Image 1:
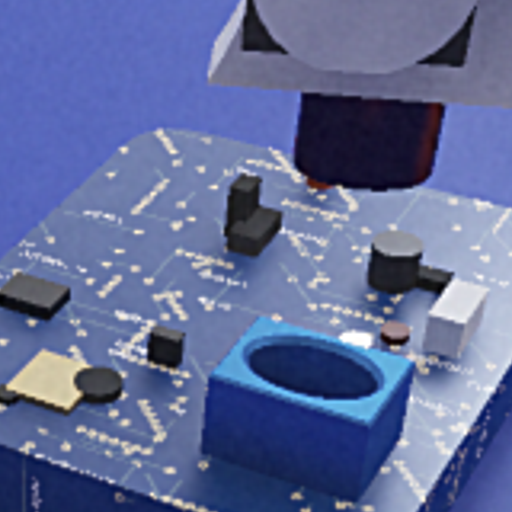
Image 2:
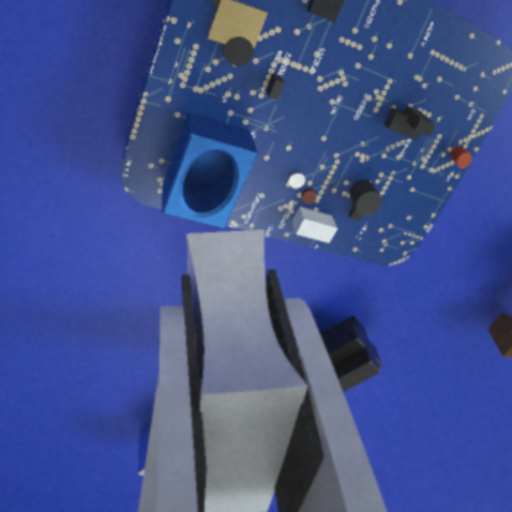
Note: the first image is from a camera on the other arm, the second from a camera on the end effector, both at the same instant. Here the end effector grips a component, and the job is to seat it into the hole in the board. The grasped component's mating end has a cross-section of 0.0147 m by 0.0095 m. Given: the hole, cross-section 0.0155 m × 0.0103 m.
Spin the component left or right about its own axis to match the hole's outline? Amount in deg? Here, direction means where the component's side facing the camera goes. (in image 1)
left, 19°
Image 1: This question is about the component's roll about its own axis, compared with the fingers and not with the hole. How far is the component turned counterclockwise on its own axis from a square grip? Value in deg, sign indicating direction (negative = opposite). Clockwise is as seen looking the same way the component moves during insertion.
0
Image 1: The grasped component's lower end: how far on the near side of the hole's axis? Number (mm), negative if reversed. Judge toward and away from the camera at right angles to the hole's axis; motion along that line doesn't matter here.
1
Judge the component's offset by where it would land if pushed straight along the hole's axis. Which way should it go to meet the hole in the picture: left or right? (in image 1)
Left
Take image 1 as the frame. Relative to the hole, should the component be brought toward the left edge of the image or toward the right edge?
It should be brought toward the left edge.
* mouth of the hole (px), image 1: (312, 366)
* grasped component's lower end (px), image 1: (361, 170)
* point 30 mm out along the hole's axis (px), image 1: (348, 130)
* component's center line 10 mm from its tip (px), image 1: (376, 81)
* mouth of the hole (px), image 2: (208, 185)
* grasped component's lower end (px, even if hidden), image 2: (215, 274)
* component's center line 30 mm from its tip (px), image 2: (237, 429)
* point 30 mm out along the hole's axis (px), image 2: (221, 282)
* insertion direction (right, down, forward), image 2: [0.01, -0.57, 0.82]
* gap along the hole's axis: 26 mm
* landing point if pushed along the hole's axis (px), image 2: (205, 192)
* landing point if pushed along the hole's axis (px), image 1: (329, 371)
